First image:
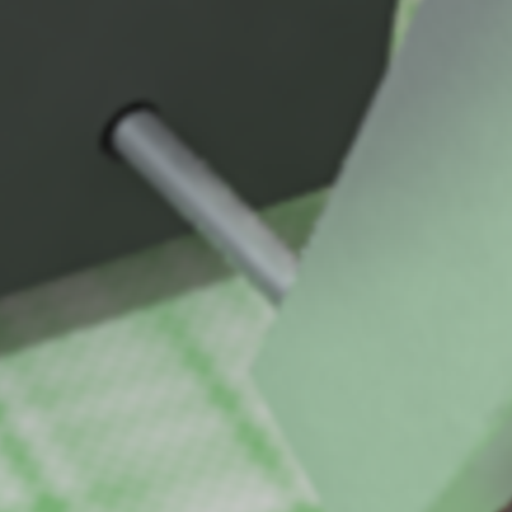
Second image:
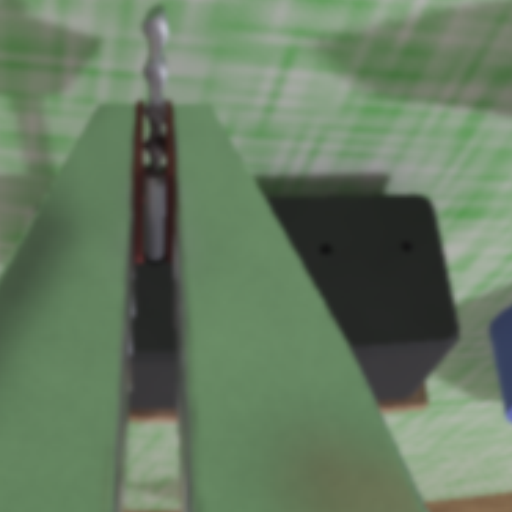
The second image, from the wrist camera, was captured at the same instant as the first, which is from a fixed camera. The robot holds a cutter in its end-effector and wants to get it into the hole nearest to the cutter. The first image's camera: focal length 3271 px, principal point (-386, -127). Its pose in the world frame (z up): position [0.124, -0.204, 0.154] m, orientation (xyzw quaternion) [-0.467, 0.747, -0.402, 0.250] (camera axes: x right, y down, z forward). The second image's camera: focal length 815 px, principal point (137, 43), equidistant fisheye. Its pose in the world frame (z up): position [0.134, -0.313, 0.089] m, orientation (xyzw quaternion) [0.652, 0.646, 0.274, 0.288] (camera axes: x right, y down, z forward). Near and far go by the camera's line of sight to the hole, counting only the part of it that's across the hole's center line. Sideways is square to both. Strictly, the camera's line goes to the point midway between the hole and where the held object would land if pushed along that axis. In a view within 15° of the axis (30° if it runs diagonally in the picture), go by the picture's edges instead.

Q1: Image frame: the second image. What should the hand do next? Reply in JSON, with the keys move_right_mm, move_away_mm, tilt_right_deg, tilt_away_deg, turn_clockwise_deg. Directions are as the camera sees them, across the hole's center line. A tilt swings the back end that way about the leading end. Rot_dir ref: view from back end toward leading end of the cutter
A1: {"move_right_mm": 0.1, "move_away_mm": 0.2, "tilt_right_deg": 0, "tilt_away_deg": 0, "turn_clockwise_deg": 0}
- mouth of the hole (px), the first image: (130, 131)
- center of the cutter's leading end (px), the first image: (132, 129)
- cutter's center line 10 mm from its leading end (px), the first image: (218, 214)
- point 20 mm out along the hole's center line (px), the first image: (306, 307)
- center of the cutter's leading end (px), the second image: (154, 253)
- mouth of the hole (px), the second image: (154, 252)
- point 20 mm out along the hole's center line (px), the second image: (155, 194)
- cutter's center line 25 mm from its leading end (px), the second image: (154, 178)
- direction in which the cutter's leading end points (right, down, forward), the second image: [0.02, 0.68, 0.73]
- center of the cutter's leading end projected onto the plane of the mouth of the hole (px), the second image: (154, 253)
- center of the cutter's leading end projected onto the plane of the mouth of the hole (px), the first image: (131, 128)
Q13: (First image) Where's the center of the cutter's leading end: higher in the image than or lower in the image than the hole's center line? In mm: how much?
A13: 0.2 mm higher
